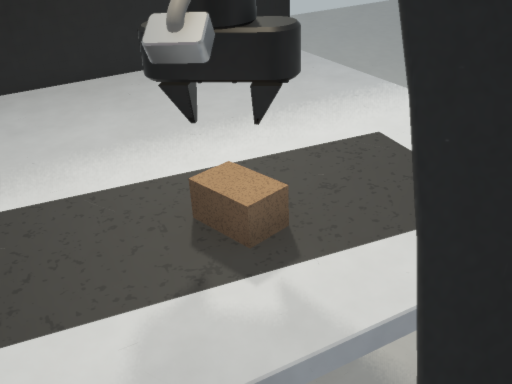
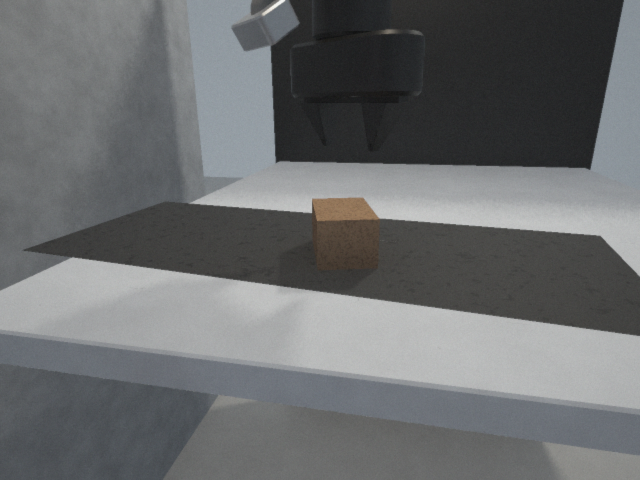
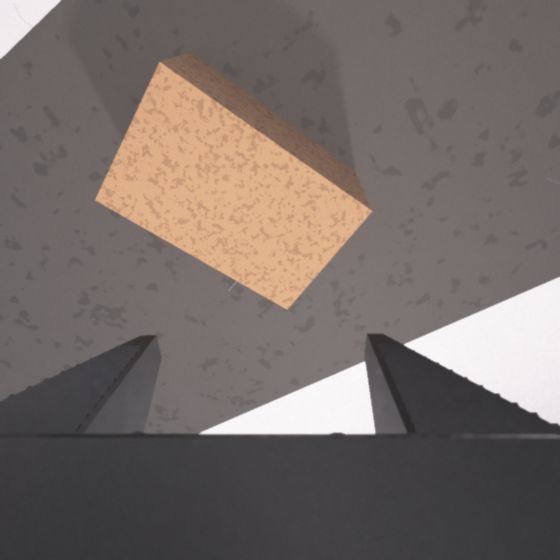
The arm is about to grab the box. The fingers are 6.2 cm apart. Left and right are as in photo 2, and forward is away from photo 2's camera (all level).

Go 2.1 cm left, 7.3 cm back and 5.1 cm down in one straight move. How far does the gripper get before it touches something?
All the way
